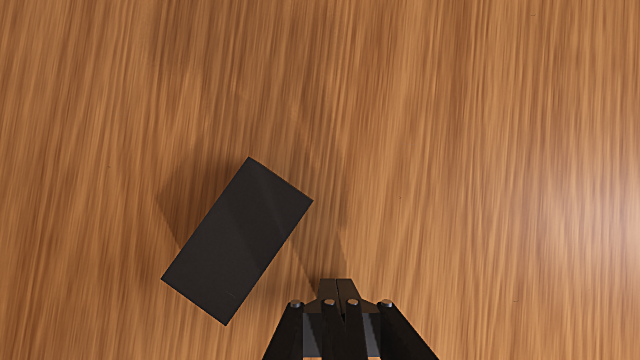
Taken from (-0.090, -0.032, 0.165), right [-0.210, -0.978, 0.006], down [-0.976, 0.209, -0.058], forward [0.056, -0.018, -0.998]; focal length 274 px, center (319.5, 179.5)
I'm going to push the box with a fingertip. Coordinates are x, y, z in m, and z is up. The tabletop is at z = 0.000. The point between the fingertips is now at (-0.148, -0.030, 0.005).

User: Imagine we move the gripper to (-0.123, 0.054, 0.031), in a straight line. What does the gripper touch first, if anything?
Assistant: The box
